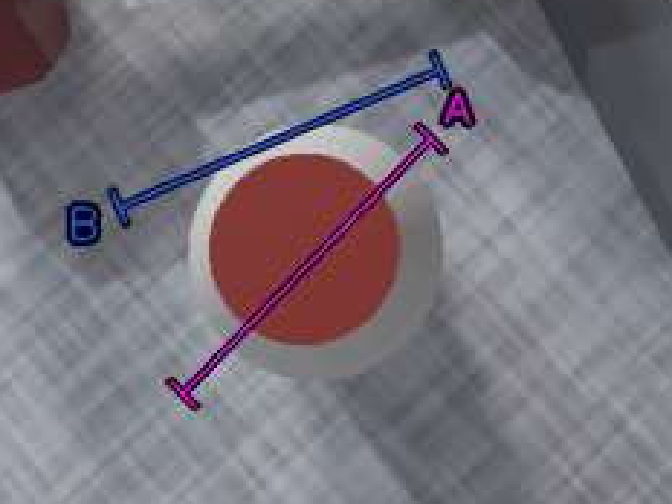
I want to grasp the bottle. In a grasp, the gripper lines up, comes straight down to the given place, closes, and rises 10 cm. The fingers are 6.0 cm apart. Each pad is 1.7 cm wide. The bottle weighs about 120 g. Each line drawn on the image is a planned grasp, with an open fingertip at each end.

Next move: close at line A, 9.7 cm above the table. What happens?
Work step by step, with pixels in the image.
Open fingertips: [182, 393] and [430, 138]
Way in: clear.
The fingers overlap it by 2.1 cm from their tips.
Width at the pads: 2.9 cm
Once gripped, the pads press on it about 30° from head-on.
Weight: about 120 g
Center of mass: [323, 251], 0.1 cm horizontally from the middle of where it's gripped
The pads can hold that.
Answer: It's held firmly, and lifts cleanly.
